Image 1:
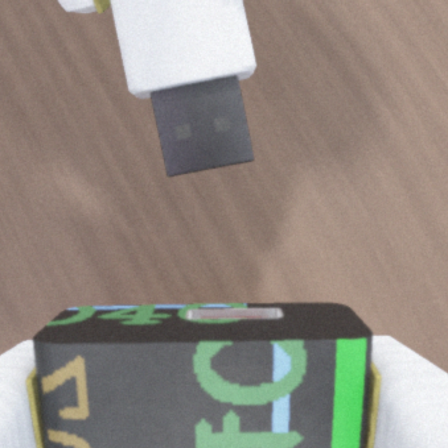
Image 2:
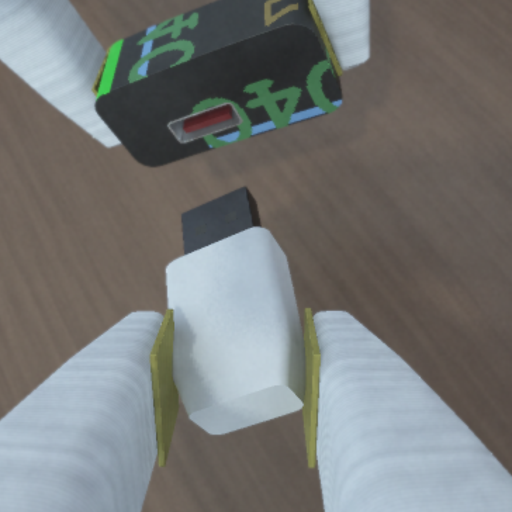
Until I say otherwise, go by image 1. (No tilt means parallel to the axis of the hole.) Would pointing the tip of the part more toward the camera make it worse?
No
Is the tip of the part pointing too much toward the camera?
No
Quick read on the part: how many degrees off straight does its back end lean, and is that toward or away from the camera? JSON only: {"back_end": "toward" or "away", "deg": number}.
{"back_end": "toward", "deg": 2}
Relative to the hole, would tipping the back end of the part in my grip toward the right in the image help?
Yes
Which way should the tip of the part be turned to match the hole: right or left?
Left
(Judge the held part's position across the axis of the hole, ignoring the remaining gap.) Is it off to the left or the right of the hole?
left
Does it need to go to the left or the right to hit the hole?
right
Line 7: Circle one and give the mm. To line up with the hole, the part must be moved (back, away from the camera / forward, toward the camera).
Forward, toward the camera, 1.9 mm
